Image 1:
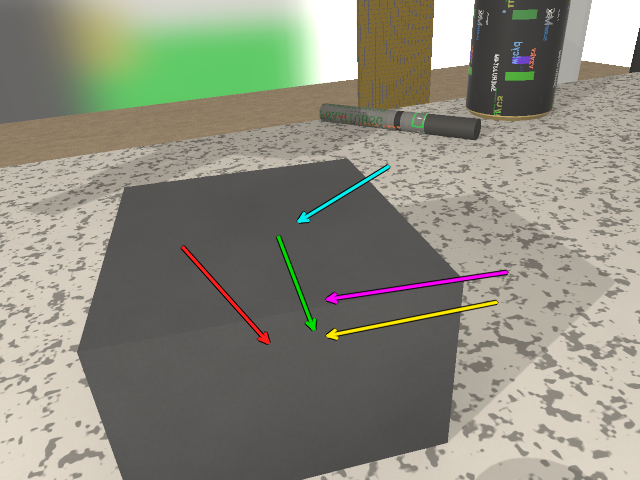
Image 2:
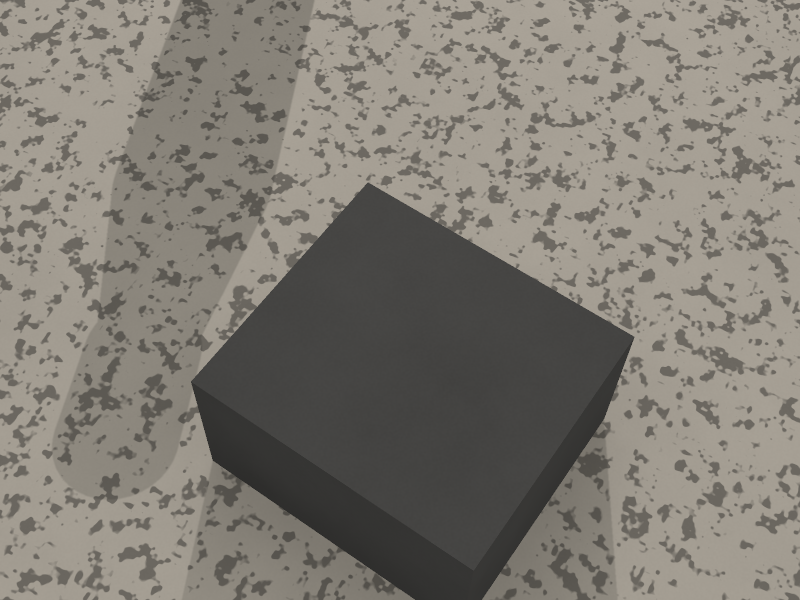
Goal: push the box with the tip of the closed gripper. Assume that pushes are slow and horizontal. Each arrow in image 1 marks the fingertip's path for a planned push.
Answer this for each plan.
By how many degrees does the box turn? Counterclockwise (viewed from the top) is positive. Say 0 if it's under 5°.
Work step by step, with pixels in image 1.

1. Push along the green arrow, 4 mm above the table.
Center of mass: (266, 299)
Path: (278, 237) to (313, 328)
Looking along the push, its line passes 16 mm left of the center of mass.
Pushing on the left turns it clockwise.
Answer: -35
